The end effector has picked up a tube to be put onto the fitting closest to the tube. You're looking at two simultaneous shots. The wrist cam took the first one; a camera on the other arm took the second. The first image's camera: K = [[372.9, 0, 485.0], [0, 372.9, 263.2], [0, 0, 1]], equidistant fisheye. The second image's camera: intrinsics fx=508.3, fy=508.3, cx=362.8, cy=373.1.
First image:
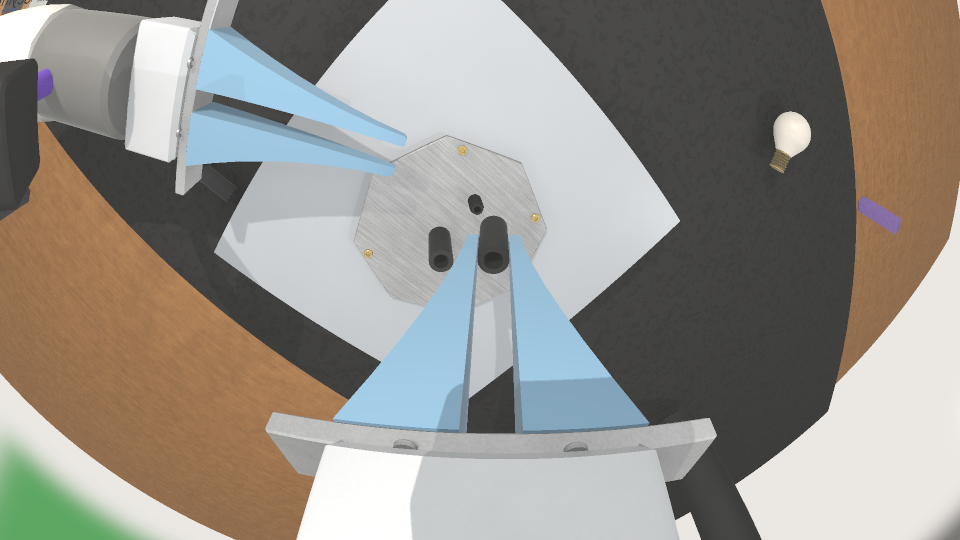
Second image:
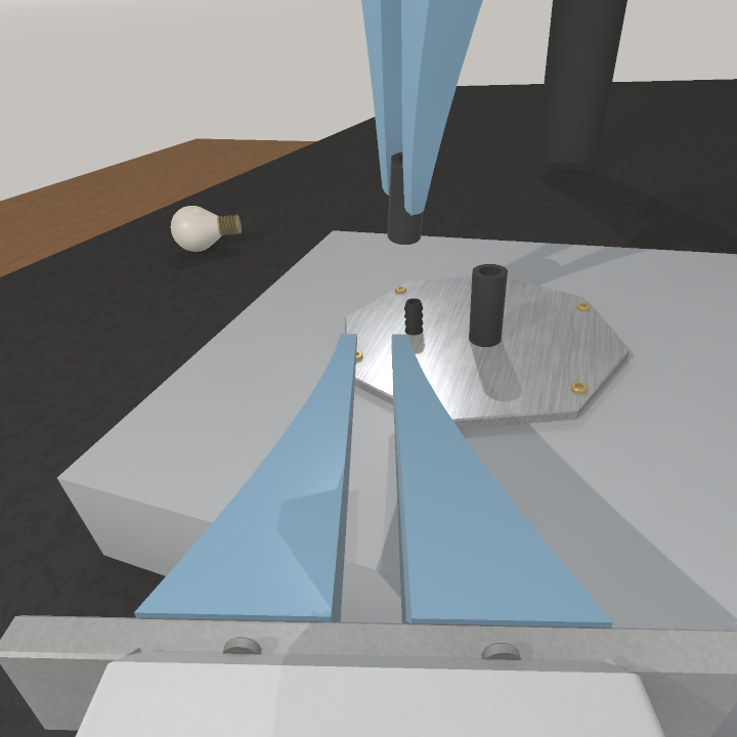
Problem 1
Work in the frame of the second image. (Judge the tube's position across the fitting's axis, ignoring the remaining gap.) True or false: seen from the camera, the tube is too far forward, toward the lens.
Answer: False
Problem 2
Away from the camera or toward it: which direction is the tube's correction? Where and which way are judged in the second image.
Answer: Toward the camera.
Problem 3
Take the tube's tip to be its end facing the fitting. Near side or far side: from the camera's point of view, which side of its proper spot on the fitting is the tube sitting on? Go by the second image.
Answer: Far side
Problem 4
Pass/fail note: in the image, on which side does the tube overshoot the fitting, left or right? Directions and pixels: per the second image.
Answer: Left
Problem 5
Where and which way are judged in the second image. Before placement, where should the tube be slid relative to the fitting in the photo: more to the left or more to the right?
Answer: It should be slid more to the right.
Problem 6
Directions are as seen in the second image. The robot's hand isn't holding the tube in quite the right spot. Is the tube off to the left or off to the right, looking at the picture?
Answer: It's off to the left.
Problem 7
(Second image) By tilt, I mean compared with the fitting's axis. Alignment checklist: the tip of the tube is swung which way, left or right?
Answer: left
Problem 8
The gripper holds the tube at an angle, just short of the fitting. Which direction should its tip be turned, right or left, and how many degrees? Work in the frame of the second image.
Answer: Right, 5 degrees
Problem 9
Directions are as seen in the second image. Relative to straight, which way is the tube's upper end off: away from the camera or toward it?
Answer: Its upper end is off toward the camera.
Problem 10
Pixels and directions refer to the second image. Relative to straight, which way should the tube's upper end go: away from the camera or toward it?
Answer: Its upper end should go away from the camera.
